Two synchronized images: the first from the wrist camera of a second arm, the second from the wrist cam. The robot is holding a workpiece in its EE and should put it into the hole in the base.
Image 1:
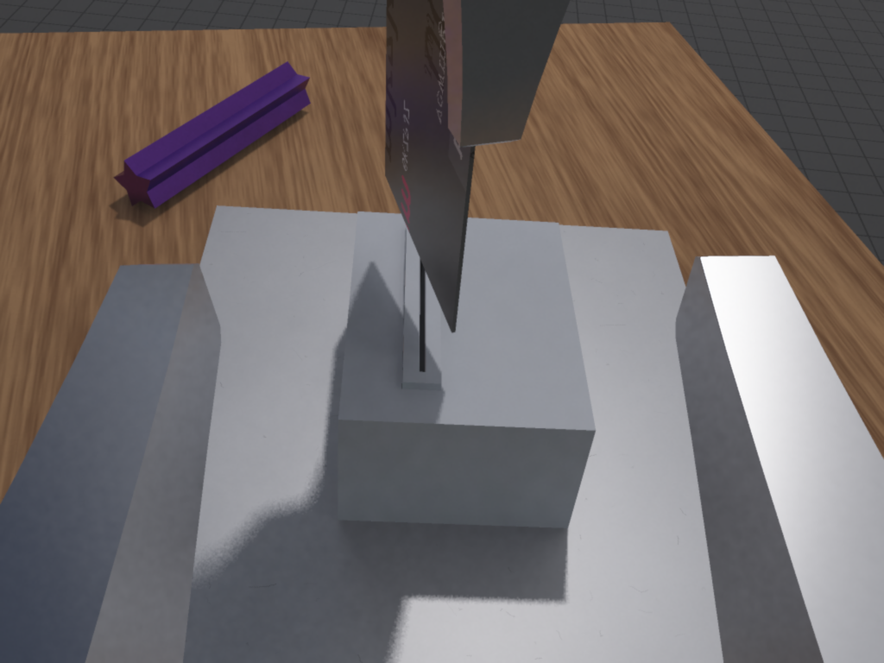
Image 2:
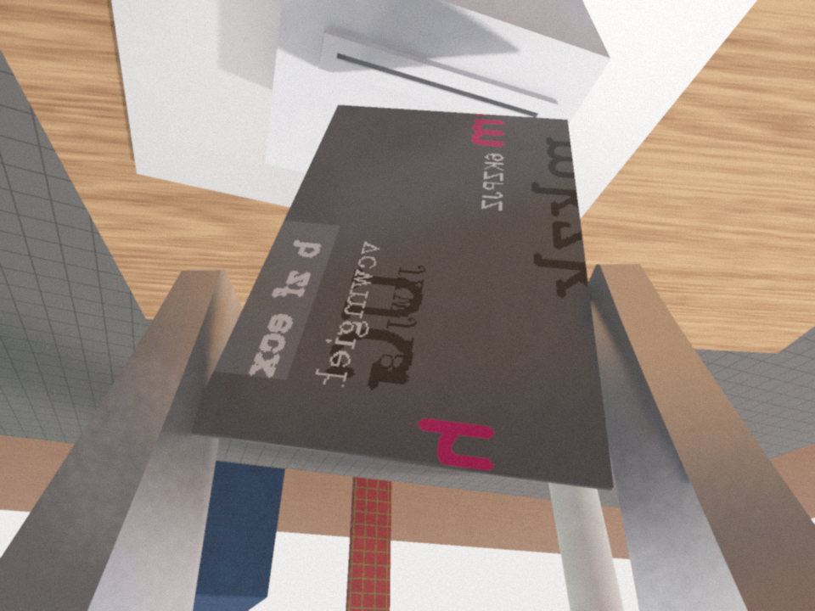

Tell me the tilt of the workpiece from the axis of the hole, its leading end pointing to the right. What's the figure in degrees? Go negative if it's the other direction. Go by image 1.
+1
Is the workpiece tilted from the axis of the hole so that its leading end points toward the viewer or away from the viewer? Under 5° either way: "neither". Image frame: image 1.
Away
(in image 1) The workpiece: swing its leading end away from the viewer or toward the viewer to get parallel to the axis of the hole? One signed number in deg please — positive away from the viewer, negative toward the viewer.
-9
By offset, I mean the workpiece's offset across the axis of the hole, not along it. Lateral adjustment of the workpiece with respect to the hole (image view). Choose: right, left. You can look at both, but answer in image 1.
Right
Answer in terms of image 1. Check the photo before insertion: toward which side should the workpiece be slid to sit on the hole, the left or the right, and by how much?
The right, 2.1 mm
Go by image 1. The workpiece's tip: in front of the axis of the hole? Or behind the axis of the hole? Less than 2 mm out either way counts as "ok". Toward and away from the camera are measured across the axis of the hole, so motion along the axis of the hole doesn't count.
ok
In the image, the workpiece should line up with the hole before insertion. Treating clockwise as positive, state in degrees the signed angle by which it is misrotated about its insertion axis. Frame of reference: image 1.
-18°
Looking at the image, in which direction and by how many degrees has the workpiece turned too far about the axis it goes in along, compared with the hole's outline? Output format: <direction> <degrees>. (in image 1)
counterclockwise 18
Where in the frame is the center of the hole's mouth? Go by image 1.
[422, 295]
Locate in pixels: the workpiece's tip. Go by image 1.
[417, 248]
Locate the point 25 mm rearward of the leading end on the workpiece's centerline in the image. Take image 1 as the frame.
[421, 171]
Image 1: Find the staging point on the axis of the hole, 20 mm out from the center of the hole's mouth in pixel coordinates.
[427, 231]
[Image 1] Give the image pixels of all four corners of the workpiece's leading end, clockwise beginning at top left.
[386, 179], [389, 178], [453, 328], [449, 328]
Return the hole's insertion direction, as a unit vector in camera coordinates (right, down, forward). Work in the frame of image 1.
[-0.08, 0.74, 0.67]
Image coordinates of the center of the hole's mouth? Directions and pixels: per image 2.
[442, 87]
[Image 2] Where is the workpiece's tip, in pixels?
[450, 113]
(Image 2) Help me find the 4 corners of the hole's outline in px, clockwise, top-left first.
[341, 54], [535, 112], [532, 116], [340, 59]
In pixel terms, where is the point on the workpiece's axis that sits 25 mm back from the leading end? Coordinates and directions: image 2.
[439, 175]
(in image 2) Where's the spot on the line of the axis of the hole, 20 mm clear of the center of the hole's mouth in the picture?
[446, 134]
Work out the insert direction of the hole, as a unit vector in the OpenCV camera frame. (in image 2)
[-0.01, -0.81, 0.59]
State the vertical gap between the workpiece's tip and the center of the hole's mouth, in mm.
14.2
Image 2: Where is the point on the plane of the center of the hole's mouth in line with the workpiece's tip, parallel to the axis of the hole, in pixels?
[447, 80]
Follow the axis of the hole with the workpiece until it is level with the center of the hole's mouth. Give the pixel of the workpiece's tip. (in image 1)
[414, 293]
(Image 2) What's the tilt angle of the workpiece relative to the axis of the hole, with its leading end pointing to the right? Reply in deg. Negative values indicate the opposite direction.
+8
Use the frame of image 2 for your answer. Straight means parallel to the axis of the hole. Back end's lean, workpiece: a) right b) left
b
